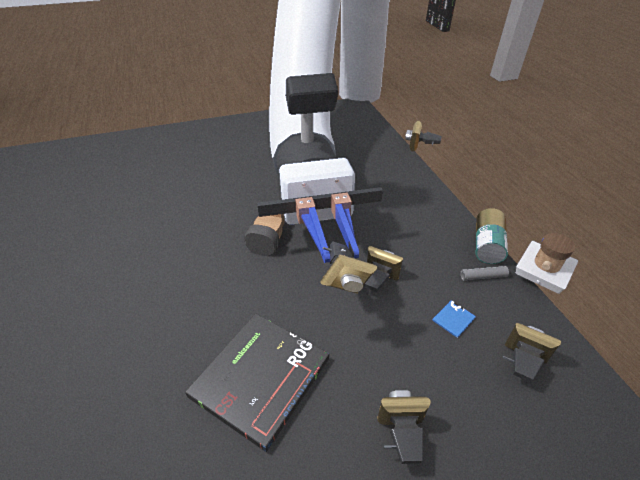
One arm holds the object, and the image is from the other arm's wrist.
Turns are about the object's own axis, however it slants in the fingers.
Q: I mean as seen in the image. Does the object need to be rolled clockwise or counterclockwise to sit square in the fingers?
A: counterclockwise
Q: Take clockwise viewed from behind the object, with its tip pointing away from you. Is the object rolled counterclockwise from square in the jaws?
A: yes
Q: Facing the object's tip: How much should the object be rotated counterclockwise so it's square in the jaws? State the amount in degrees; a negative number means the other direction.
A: 30
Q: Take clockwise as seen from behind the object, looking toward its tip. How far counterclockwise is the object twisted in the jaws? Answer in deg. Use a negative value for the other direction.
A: 30
